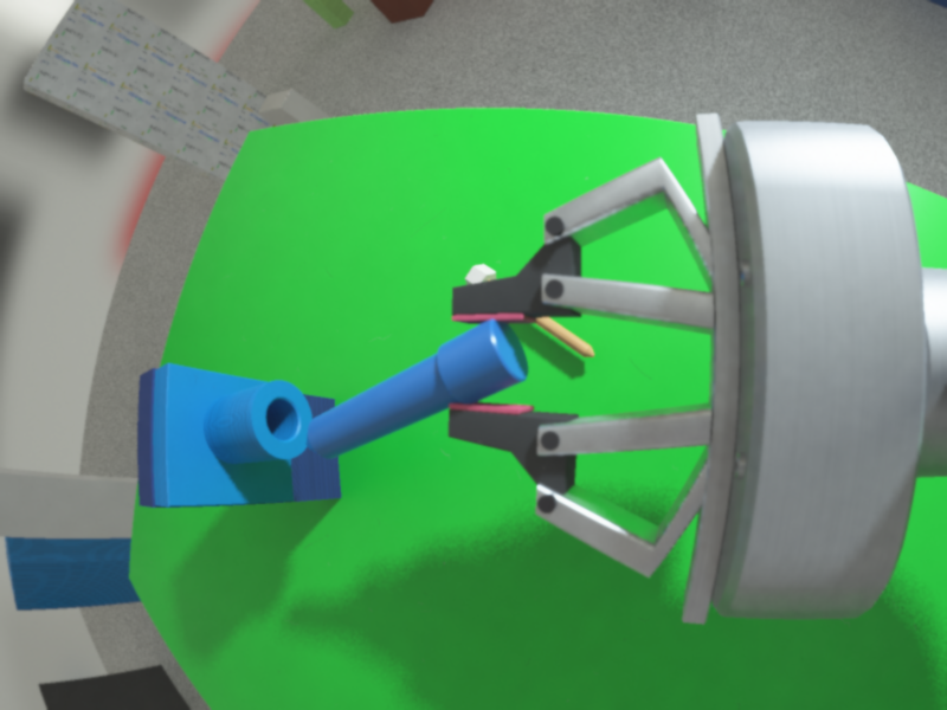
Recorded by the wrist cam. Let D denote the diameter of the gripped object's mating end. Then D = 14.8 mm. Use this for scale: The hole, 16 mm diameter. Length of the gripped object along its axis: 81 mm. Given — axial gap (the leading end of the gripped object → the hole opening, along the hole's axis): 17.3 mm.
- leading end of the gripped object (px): (310, 444)
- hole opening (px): (283, 419)
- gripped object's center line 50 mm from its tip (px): (417, 393)
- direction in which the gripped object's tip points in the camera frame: [-0.81, 0.40, 0.42]
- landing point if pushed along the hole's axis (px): (280, 448)
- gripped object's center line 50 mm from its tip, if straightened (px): (428, 427)
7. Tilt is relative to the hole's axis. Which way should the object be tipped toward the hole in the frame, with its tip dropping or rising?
rising
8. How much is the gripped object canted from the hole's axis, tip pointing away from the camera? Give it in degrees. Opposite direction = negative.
1
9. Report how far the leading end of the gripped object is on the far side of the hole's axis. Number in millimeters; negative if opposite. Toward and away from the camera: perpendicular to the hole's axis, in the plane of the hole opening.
-4.2
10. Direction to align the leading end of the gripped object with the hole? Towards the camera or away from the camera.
away
